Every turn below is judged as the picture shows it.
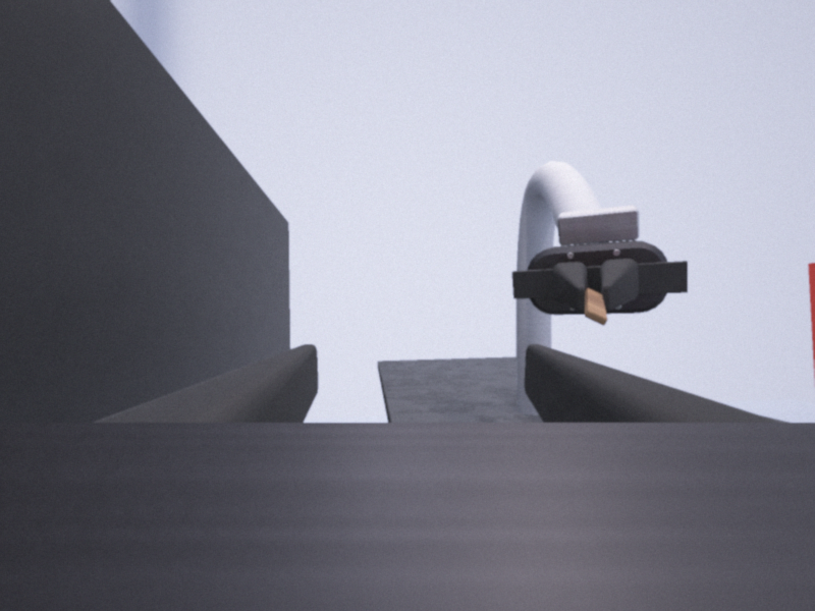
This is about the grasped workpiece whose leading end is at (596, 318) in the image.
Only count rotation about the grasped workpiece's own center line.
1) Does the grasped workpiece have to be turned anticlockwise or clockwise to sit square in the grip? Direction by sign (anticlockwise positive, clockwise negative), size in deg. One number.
29.2
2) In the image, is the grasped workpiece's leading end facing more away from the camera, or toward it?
toward
